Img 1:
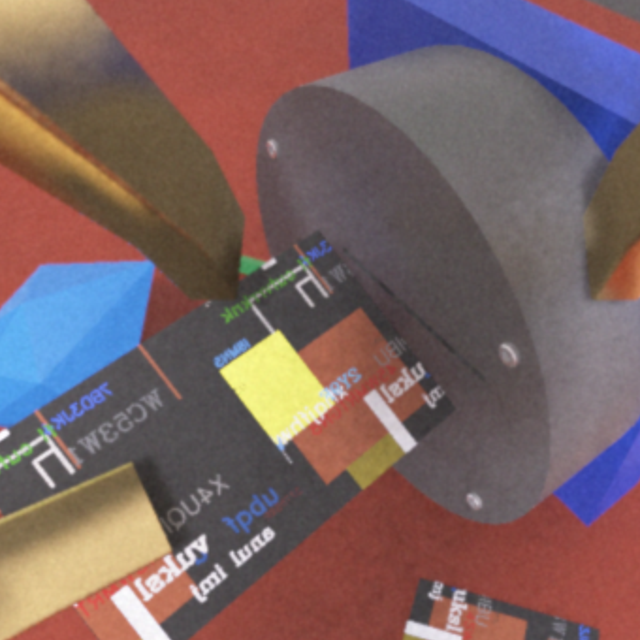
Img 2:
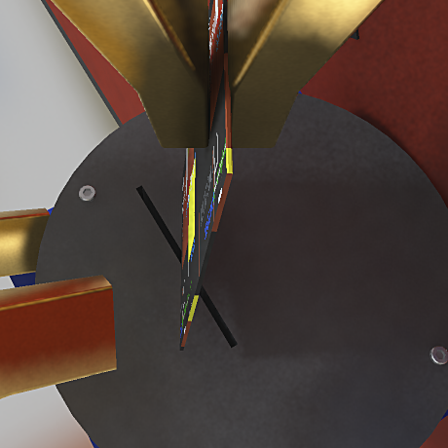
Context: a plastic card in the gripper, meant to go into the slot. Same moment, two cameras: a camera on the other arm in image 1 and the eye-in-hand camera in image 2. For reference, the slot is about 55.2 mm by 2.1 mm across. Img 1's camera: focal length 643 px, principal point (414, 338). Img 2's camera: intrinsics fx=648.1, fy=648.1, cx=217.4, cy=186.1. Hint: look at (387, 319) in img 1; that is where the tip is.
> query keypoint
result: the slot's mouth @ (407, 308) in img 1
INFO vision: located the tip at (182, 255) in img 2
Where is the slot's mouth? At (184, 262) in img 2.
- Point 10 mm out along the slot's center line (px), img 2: (184, 251)
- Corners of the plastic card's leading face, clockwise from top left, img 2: (182, 177), (185, 178), (183, 345), (179, 345)
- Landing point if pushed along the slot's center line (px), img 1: (408, 308)
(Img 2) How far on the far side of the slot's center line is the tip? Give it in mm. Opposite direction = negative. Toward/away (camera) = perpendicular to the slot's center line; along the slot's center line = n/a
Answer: 0.0
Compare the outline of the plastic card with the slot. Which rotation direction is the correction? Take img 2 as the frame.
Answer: Counterclockwise
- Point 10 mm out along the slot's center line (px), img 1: (374, 326)
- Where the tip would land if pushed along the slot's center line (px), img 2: (182, 262)
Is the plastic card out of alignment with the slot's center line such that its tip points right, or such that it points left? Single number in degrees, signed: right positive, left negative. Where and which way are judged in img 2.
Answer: -5
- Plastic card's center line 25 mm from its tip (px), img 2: (191, 212)
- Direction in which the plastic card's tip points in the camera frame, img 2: [-0.13, 0.52, 0.85]
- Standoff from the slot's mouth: 6.4 mm
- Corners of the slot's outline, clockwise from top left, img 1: (343, 246), (484, 376), (483, 382), (343, 252)
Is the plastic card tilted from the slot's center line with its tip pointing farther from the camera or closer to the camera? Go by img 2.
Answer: Closer
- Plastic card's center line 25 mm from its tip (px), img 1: (304, 381)
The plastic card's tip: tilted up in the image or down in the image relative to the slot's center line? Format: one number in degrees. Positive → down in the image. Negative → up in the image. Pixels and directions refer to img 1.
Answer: -8
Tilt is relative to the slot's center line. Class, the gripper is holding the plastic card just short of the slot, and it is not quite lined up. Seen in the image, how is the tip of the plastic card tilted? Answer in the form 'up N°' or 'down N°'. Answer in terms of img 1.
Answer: up 8°
